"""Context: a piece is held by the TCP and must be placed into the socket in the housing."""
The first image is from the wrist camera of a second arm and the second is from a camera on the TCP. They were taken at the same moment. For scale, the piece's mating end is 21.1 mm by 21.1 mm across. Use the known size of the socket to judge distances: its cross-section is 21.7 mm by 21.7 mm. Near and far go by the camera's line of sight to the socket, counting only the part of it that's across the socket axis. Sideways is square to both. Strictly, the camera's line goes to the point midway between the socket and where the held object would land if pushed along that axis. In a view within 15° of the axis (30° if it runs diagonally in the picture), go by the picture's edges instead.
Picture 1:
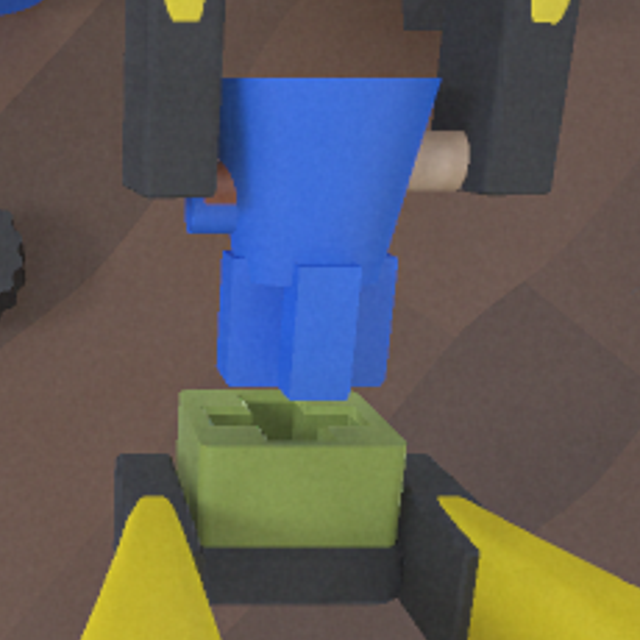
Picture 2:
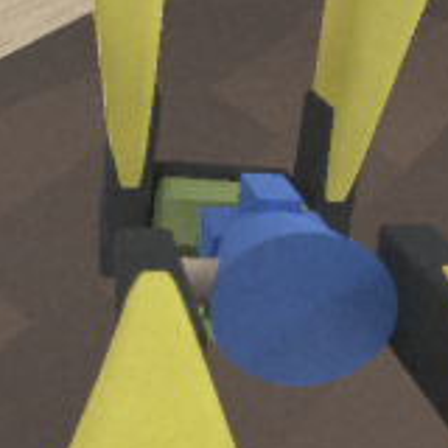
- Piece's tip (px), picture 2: (254, 227)
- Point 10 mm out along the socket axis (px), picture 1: (289, 351)
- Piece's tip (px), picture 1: (298, 379)
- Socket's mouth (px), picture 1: (284, 415)
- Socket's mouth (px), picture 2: (230, 272)
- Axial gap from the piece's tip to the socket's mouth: 9 mm
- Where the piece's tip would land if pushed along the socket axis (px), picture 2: (245, 212)
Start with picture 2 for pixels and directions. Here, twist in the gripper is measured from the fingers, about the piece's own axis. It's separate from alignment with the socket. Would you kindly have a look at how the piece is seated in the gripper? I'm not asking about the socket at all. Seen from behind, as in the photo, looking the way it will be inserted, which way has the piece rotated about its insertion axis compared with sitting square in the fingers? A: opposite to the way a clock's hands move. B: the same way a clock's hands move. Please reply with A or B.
B
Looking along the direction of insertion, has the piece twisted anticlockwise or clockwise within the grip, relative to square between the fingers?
clockwise
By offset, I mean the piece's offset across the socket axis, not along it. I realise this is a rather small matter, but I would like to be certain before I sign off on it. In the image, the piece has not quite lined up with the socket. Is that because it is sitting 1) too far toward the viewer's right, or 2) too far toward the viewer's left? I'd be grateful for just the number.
1
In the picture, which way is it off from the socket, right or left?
right
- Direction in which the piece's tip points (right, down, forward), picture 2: [-0.03, -0.29, 0.96]
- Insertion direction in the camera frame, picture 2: [-0.03, -0.29, 0.96]
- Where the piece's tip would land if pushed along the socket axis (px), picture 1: (293, 442)
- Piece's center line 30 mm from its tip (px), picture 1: (316, 150)
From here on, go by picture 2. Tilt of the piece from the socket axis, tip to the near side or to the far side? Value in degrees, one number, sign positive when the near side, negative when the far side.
0
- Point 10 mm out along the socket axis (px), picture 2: (239, 292)
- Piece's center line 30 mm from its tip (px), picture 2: (291, 289)
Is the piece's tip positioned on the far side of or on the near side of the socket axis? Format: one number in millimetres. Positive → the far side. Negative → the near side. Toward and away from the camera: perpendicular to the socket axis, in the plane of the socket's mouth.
-10
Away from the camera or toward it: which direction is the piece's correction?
Away from the camera.
